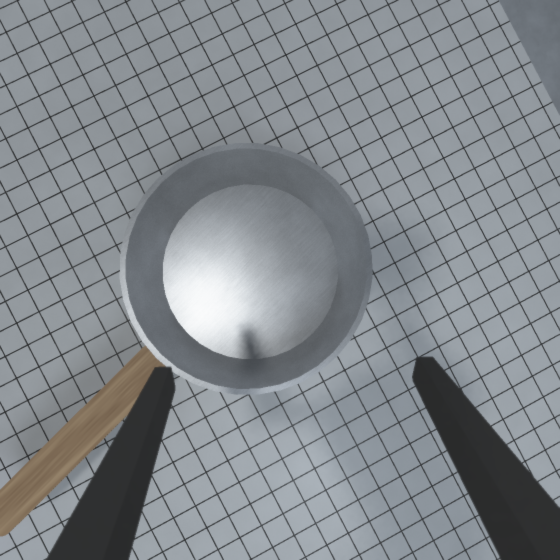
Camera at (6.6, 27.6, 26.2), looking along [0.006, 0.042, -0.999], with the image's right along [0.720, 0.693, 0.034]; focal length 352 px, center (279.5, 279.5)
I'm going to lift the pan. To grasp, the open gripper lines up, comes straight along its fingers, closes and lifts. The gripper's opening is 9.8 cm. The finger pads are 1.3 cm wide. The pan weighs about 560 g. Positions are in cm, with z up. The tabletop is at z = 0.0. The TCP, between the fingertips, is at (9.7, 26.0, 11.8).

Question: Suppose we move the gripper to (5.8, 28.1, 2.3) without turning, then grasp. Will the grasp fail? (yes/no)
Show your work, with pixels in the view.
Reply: Open fingertips: (191, 278) and (336, 273)
Their height above the table: 2.3 cm
Way in: a finger hits the pan at (358, 308).
Answer: yes

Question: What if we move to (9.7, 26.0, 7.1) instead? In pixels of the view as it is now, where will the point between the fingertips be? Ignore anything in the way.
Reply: (288, 351)

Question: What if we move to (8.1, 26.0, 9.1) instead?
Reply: (266, 335)

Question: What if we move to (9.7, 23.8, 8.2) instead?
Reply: (260, 386)

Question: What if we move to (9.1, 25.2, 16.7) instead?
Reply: (271, 420)
